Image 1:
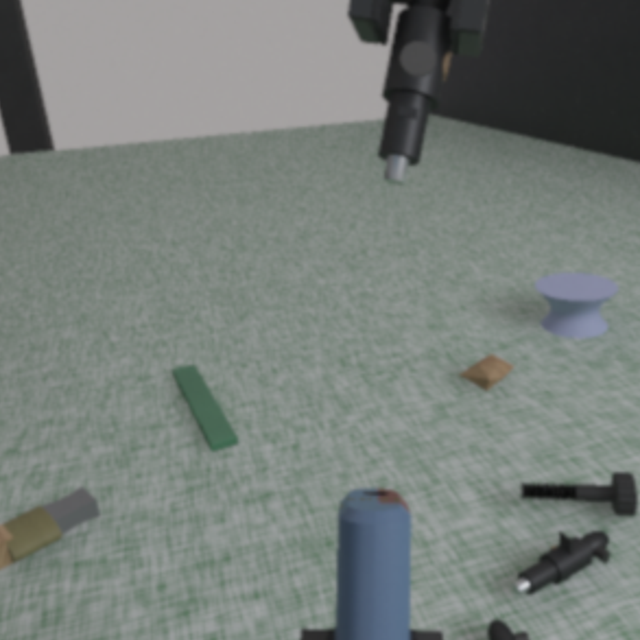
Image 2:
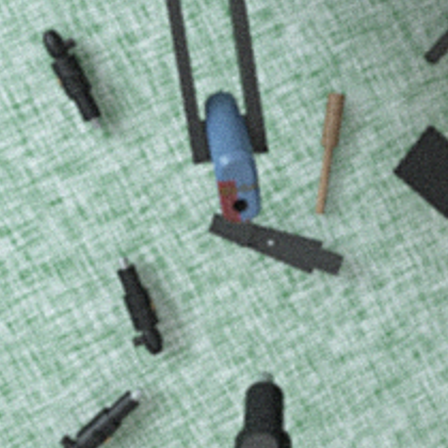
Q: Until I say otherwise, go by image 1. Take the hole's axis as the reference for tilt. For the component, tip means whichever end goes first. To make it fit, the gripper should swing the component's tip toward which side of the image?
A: Right

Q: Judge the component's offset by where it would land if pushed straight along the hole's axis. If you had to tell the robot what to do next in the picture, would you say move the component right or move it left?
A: I'd say move it left.

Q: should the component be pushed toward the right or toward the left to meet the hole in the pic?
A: toward the left

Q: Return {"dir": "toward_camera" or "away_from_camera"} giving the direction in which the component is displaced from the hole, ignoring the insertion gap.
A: {"dir": "away_from_camera"}

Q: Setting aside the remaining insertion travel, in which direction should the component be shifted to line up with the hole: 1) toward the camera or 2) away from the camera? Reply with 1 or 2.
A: 1
